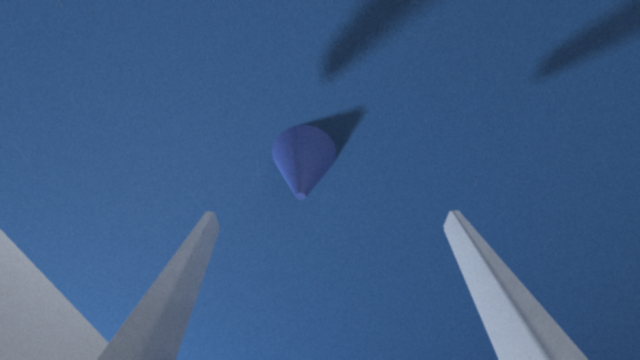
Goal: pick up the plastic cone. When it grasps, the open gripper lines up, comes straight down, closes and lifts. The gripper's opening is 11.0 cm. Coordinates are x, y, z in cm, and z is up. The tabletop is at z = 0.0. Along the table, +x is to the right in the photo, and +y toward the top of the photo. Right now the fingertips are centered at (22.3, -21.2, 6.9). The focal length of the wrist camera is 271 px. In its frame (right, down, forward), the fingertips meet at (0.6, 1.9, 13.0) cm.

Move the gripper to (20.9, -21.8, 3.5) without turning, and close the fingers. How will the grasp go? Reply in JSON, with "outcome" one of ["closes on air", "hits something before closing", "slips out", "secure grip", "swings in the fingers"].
{"outcome": "secure grip"}

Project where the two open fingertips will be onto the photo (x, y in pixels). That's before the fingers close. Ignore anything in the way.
(211, 185) and (397, 184)

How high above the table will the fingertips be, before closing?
3.5 cm
